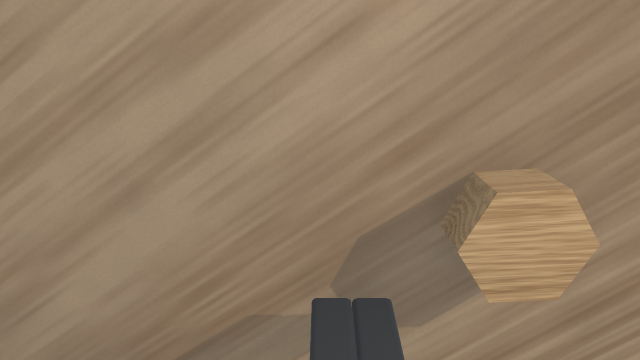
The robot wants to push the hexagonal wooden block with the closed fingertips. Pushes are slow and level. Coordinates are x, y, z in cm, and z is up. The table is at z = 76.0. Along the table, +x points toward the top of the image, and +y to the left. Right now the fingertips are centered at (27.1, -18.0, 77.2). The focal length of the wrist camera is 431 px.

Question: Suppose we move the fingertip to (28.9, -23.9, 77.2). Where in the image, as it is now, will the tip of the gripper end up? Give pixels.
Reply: (533, 264)

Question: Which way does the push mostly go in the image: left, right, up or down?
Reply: right

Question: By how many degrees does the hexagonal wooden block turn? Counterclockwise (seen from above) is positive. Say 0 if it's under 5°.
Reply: 55
